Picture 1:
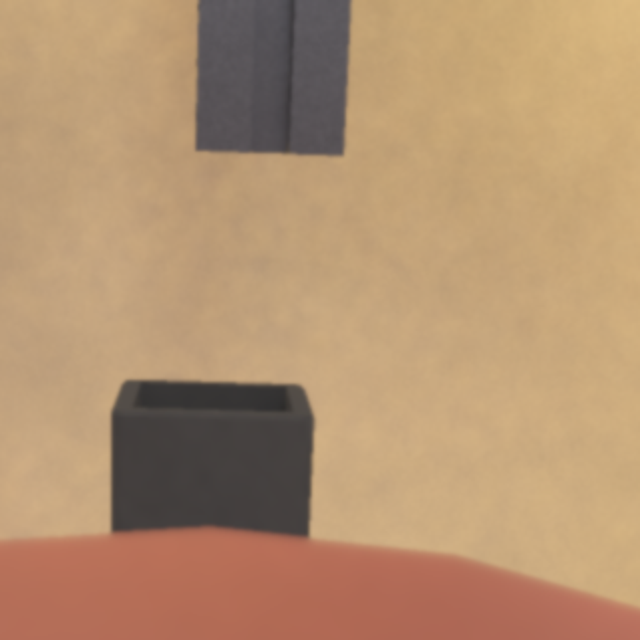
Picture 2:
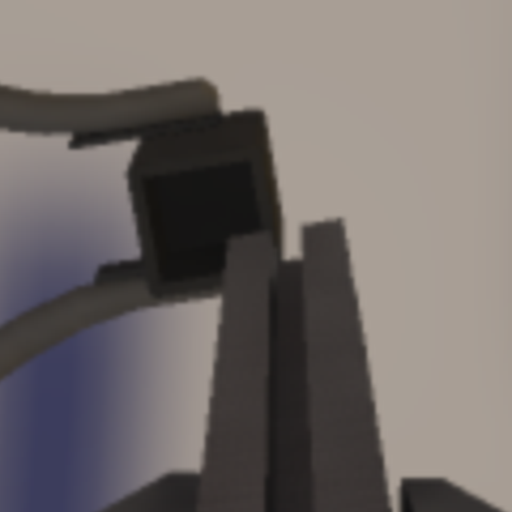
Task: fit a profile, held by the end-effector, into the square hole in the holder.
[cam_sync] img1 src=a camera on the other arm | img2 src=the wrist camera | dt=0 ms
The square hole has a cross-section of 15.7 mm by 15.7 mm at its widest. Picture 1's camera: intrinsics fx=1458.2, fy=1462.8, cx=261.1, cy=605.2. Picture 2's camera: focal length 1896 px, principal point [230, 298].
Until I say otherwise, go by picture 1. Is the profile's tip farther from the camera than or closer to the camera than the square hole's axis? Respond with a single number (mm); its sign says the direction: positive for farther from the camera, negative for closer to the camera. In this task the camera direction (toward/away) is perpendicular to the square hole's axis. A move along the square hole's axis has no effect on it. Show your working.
Picture 1: tip at [266, 153], square hole at [213, 396]
Picture 2: tip at [296, 283], square hole at [205, 222]
Let g be the gap along the axis, d the offset away from picture 1's camera, and s the offset to the right in picture 1
s ≈ 4.8 mm
In picture 1 it looks 25.5 mm out along the axis: 0.99 g + 0.17 d = 25.5
In picture 2 it looks 13.1 mm across the axis (right is positive): 0.95 d + 0.33 s = 13.1
Solving: g = 23.7 mm, d = 12.1 mm
=> 12.1
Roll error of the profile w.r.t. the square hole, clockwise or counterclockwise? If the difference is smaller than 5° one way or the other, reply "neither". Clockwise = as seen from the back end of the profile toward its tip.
neither
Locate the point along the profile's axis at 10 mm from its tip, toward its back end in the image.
[269, 51]
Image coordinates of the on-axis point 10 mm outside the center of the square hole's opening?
[215, 296]
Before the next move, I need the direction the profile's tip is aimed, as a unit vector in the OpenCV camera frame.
[-0.03, 0.95, 0.31]
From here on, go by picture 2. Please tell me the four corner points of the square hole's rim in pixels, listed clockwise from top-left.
[141, 178], [250, 160], [268, 266], [161, 284]
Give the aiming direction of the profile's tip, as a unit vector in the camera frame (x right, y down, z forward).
[0.03, -0.25, 0.97]
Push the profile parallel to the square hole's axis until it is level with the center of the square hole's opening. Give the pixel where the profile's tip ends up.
[294, 242]
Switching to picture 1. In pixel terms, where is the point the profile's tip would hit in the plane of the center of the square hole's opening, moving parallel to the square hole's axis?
[258, 378]
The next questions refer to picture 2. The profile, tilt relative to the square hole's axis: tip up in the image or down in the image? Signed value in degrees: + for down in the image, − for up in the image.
0
